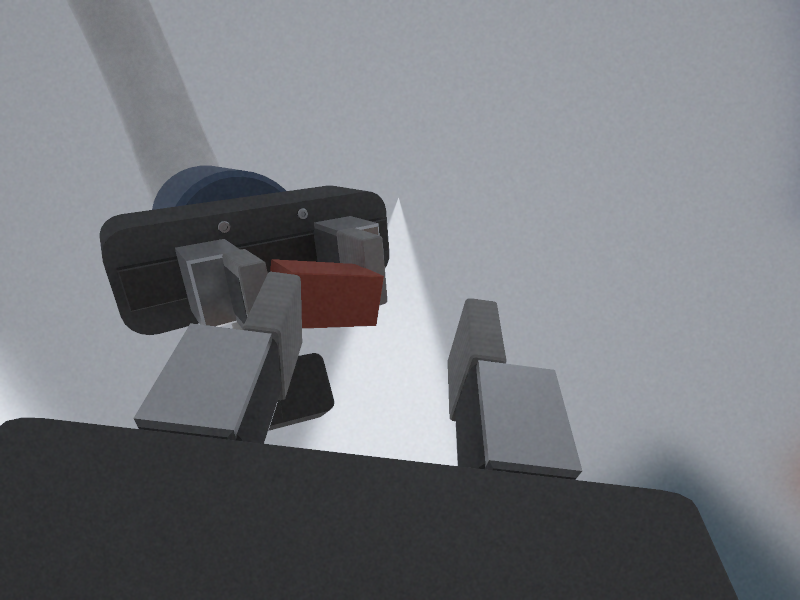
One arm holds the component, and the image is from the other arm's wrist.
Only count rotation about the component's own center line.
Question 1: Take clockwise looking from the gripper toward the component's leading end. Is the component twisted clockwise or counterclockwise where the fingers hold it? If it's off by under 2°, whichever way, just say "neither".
Counterclockwise

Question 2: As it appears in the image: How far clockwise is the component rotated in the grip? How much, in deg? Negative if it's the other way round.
15

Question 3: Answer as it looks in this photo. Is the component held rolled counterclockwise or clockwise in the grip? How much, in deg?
Clockwise, 15°

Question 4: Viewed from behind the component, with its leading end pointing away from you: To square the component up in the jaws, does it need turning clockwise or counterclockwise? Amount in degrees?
Clockwise, 15°
